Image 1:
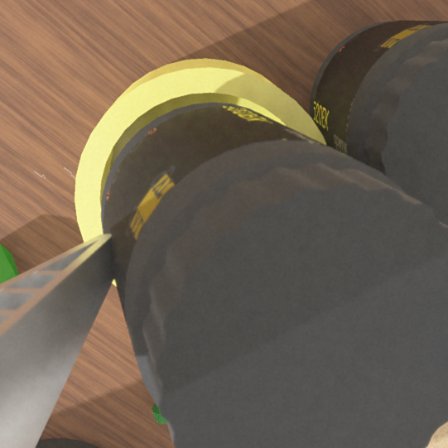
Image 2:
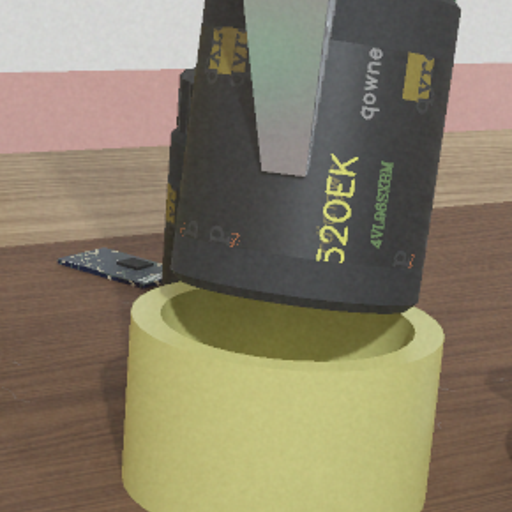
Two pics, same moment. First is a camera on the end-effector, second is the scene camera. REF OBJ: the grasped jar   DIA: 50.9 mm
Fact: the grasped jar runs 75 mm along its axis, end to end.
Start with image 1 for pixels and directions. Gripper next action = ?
Swing the grasped jar's back end 10.9° left, pivoting on its leading end. Shift the grasped jar 0.6 mm closer to the camera. Then push it straight in.
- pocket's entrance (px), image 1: (208, 199)
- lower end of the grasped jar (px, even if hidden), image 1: (209, 207)
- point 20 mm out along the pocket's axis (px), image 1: (211, 222)
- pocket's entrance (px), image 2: (288, 319)
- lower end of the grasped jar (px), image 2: (293, 294)
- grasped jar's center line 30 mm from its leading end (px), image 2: (313, 147)
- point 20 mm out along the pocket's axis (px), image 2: (296, 225)
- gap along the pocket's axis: 5.6 mm
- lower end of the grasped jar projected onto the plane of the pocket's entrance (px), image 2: (291, 320)
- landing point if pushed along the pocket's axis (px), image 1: (208, 201)
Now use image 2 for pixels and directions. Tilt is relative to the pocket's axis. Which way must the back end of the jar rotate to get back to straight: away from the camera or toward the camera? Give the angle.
Toward the camera, 10.7°
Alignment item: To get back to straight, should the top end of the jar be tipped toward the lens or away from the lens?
The top end should be tipped 10.7° toward the lens.
